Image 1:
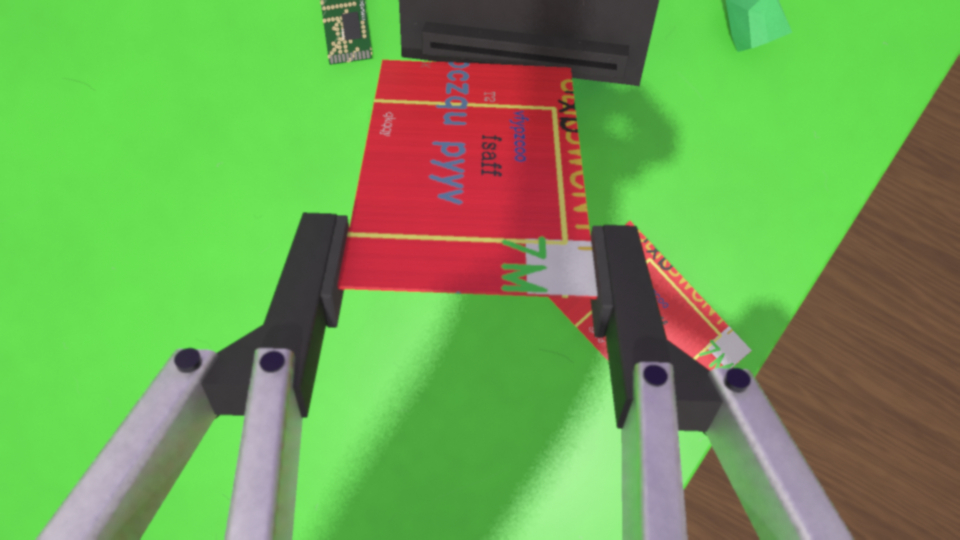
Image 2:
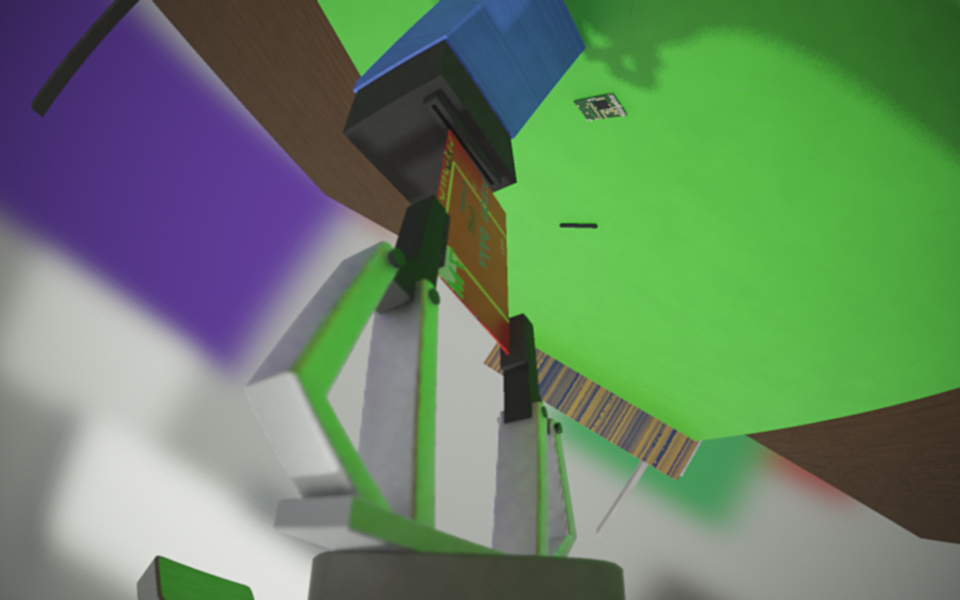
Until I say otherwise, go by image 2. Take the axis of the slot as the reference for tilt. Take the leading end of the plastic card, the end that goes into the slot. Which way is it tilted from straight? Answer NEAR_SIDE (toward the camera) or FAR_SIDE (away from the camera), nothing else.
FAR_SIDE
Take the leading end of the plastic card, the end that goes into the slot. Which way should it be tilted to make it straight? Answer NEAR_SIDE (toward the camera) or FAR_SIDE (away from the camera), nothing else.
NEAR_SIDE
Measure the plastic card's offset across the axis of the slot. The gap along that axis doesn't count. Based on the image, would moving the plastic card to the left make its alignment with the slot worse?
No
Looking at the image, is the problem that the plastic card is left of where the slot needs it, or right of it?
It's right of it.
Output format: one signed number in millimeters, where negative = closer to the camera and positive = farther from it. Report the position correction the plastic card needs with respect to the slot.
-11
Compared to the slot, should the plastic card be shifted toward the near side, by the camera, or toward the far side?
Toward the near side, 11 mm.
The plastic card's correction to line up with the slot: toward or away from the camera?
Toward
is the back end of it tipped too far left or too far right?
left
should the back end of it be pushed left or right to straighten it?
right
